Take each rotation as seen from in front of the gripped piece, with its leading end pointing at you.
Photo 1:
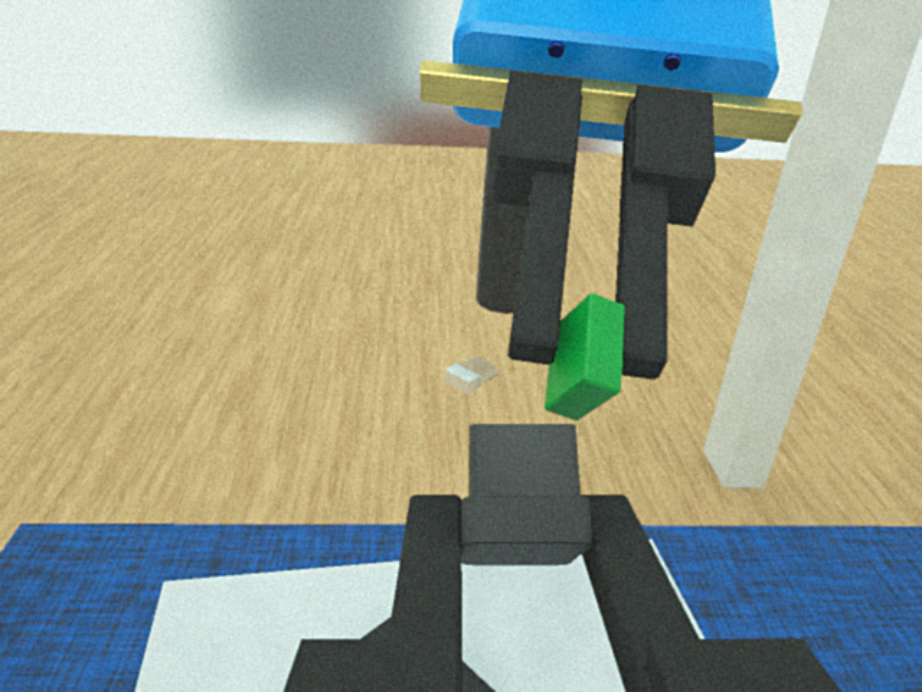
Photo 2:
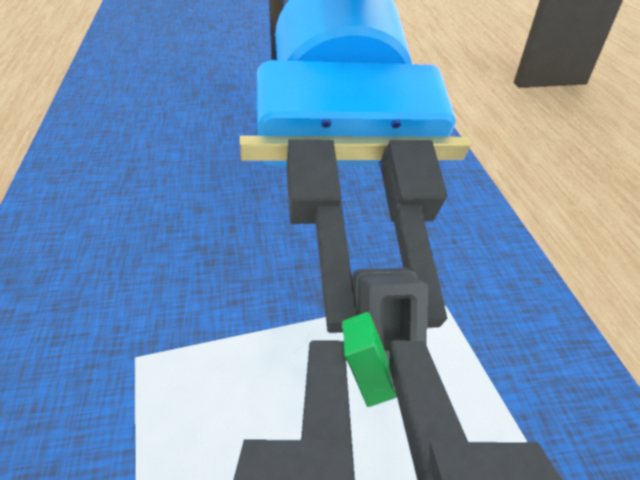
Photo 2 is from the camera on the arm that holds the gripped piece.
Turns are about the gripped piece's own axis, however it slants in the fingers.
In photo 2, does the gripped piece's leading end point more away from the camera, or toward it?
Away
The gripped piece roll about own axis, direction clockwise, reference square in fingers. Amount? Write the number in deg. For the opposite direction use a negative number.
22
